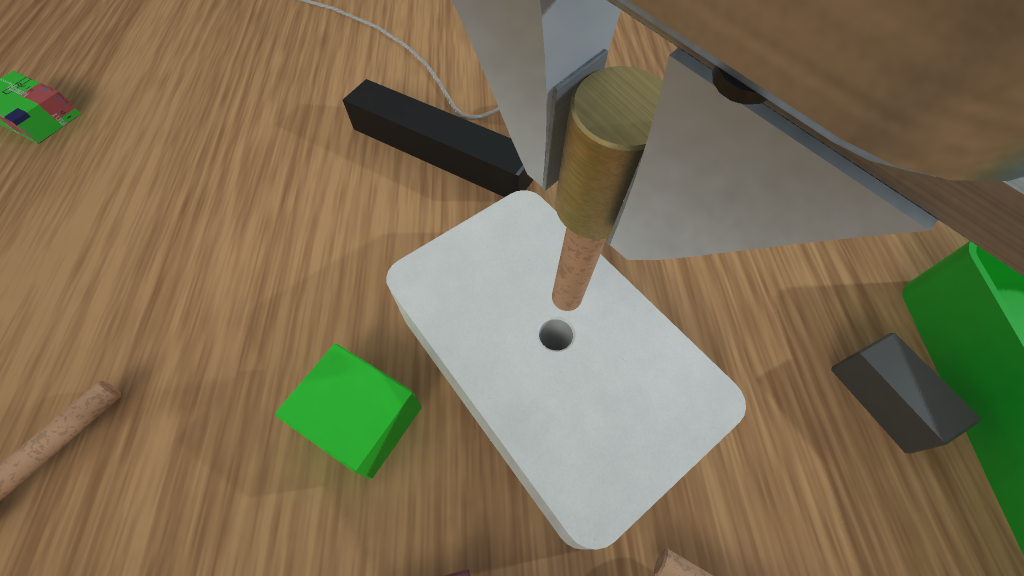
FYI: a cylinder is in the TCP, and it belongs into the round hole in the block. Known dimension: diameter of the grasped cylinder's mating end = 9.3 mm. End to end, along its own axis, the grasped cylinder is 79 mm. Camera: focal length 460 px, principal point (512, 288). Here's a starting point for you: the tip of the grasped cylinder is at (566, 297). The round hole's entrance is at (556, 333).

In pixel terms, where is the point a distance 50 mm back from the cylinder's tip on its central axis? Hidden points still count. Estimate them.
(593, 209)

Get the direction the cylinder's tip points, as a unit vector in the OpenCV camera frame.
[0.00, 0.38, 0.93]

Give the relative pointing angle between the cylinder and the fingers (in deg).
0.0°

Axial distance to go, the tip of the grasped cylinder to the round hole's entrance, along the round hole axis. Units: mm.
25 mm

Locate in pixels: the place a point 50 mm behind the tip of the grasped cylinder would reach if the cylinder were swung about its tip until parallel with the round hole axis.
(589, 185)

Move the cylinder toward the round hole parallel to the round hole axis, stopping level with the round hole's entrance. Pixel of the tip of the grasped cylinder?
(559, 331)

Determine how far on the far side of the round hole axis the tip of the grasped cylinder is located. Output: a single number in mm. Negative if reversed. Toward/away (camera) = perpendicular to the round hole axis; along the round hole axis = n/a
1

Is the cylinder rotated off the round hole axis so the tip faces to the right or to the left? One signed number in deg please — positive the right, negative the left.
-2.0

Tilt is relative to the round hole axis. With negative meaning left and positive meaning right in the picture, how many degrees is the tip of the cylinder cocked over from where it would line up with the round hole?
-2.0°

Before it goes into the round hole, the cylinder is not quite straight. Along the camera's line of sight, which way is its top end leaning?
Toward the camera

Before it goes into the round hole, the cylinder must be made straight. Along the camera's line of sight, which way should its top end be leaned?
Away from the camera
